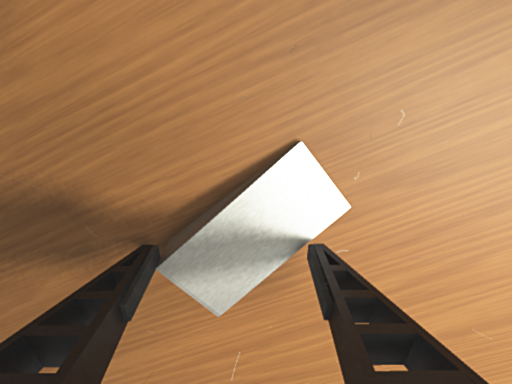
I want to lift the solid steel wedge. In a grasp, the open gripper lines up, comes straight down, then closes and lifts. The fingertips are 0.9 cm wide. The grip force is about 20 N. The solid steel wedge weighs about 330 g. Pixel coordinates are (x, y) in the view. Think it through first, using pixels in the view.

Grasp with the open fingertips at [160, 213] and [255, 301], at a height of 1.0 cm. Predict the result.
Way in: clear.
The fingers overlap it by 1.0 cm from their tips.
Width at the pads: 4.0 cm
Once gripped, the pads press on it head-on.
Weight: about 330 g
Center of mass: [239, 242], 1.7 cm horizontally from the middle of where it's gripped
The pads can hold that.
Answer: It's held firmly, and lifts cleanly.
